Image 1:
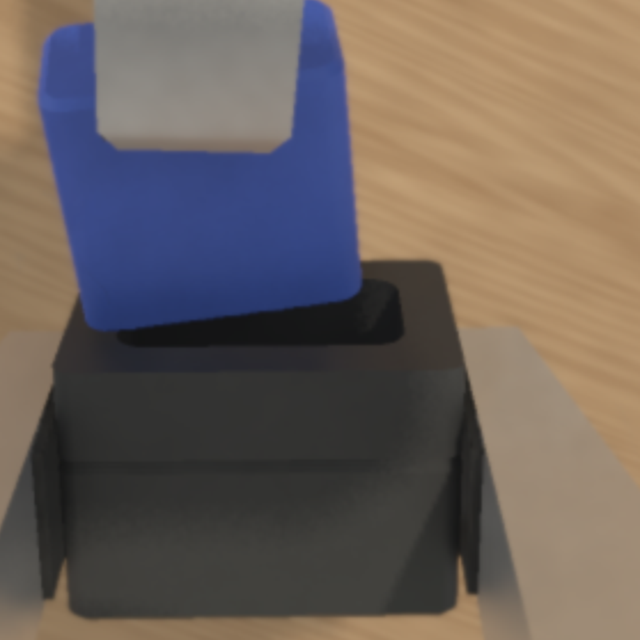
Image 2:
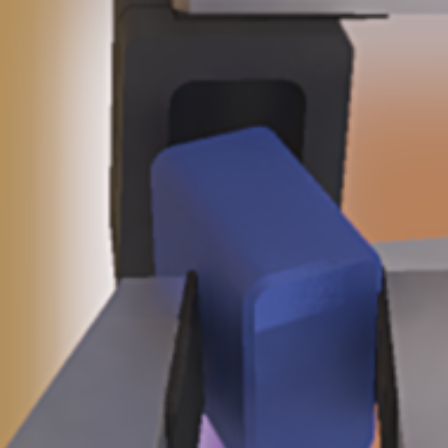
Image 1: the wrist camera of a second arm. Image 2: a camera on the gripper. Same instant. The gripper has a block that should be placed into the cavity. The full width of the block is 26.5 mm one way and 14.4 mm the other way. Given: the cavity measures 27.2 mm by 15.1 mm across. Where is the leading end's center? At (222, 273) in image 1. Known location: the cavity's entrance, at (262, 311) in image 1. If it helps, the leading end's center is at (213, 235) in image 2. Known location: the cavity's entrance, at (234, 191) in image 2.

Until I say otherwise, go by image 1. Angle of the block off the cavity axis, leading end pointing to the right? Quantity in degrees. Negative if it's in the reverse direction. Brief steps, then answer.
Leading end at (222, 273)
10 mm back along its center line: (210, 192)
If it were straight, that would be at (219, 178)
The difference has a component of 9.3 px to the left
At about 10.51 px/mm, that's 9.3 / 10.51 = 0.9 mm
Its rear end leans asin(0.9 / 10) = 5° that way, so its leading end points to the right
So: +5
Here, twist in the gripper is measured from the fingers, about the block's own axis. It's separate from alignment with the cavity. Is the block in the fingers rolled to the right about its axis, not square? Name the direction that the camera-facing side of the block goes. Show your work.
Across its leading end, its midline runs from (96, 290) to (347, 257)
Square in the fingers, that would run from (96, 293) to (346, 254)
So it's rolled about 2° to the left
So: No
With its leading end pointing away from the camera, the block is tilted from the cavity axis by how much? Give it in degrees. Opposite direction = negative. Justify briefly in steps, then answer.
If it were straight, the block would be seen about 67° from end-on
It's seen about 51° from end-on
Its rear end leans 67 - 51 = 16° nearer to the camera, so its leading end points further from the camera
So: +16
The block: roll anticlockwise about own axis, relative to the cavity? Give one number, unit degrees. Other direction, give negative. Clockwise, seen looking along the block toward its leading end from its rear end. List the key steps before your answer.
Across its leading end, its midline runs from (96, 290) to (347, 257)
Matched to the cavity, that would run from (96, 283) to (348, 264)
So it's rolled about 5° anticlockwise
So: +5
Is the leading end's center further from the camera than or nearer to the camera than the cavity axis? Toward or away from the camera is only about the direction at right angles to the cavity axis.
Further
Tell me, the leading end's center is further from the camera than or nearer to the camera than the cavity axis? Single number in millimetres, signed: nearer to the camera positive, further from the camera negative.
-2.6
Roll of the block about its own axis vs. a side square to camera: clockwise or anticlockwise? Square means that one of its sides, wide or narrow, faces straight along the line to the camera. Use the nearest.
Clockwise
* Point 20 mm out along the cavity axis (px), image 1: (258, 115)
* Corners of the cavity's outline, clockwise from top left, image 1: (131, 281), (396, 278), (407, 344), (112, 347)
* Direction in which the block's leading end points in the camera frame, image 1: [0.07, 0.84, 0.54]
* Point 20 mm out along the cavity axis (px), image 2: (258, 284)
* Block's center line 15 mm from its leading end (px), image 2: (269, 312)
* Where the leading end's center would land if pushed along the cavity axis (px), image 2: (210, 222)
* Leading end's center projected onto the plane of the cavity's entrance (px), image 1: (223, 301)
